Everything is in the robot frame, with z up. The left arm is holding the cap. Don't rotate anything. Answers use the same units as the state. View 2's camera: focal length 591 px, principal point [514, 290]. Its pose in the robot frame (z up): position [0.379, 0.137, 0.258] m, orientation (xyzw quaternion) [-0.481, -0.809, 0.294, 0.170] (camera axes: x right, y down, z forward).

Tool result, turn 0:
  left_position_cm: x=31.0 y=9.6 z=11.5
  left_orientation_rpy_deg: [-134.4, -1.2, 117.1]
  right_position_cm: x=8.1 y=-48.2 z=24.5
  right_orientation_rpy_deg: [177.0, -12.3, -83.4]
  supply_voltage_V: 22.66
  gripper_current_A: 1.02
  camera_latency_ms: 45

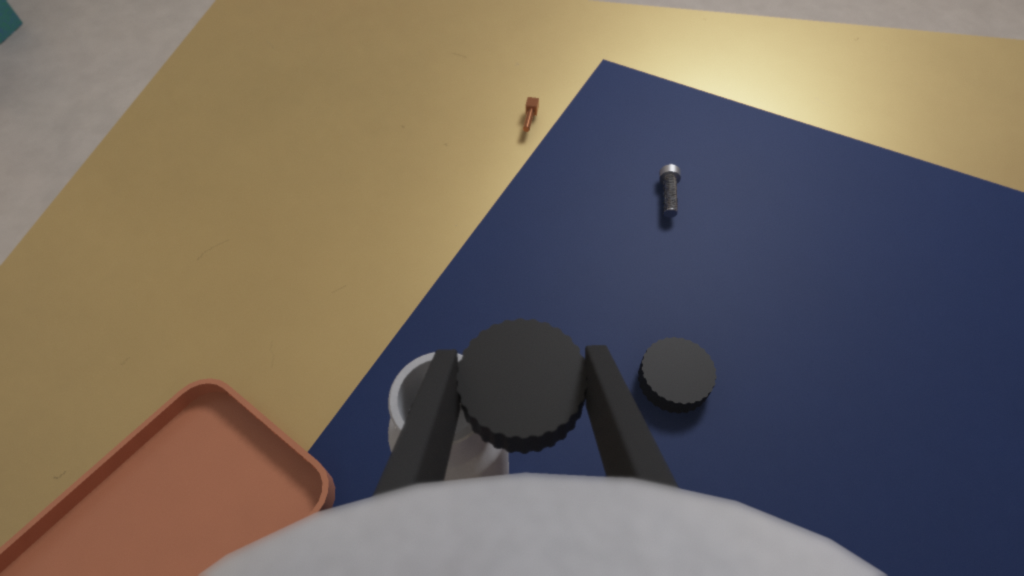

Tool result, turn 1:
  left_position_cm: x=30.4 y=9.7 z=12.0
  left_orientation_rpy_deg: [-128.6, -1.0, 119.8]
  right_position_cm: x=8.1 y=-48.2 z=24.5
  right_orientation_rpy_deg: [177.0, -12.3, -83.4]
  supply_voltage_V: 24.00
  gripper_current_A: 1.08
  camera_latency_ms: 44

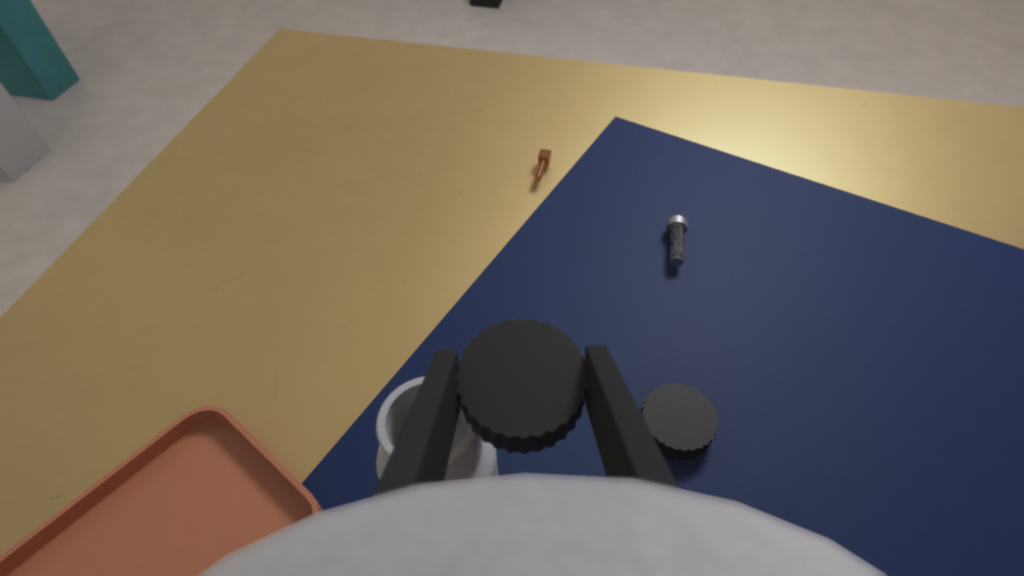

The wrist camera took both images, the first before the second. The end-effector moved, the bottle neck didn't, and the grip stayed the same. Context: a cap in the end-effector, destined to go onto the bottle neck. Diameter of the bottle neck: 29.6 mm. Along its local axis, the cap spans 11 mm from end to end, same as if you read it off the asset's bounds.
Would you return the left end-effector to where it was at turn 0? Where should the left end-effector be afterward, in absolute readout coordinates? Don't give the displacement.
x=31.0 y=9.6 z=11.5
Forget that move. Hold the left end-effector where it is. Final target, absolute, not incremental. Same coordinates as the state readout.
x=30.4 y=9.7 z=12.0
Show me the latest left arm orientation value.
[-128.6, -1.0, 119.8]
